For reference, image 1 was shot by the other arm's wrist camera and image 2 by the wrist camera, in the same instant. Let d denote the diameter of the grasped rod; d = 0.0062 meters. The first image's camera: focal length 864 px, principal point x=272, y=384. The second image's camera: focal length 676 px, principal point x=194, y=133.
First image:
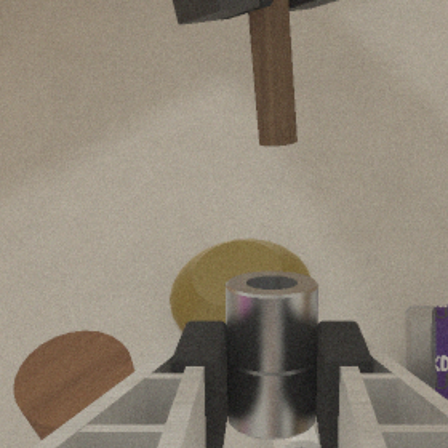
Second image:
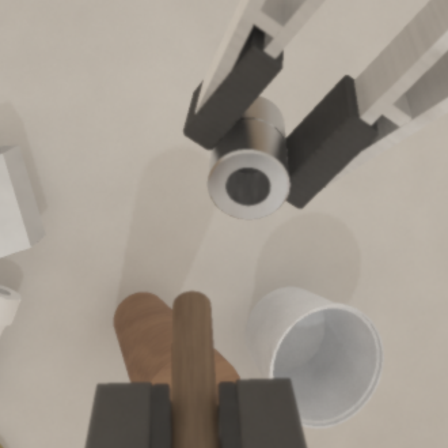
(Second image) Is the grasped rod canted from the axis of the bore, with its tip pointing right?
No

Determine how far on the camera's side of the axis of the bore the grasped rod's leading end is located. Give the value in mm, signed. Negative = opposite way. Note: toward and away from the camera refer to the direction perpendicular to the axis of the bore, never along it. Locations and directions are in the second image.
-10.8

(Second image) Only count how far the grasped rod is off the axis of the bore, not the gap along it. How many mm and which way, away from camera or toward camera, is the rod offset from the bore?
10.8 mm away from the camera.

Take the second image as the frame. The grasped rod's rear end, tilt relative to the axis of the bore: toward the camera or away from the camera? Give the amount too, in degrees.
Toward, 1 degree
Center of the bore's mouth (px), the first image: x=272, y=282
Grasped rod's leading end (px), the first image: x=278, y=142
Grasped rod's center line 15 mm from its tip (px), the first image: x=271, y=43
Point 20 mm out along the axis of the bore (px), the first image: x=272, y=151
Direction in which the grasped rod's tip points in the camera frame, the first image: [0.08, 0.90, 0.44]
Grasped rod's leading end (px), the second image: x=191, y=306
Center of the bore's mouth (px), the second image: x=248, y=186
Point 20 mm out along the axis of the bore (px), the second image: x=246, y=257
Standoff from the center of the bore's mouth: 19.7 mm
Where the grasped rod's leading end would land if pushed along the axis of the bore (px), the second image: x=200, y=232
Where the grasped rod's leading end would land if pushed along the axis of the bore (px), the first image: x=277, y=261

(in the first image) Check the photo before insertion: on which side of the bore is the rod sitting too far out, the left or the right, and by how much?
The right, 1.0 mm

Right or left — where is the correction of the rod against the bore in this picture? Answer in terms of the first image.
Left
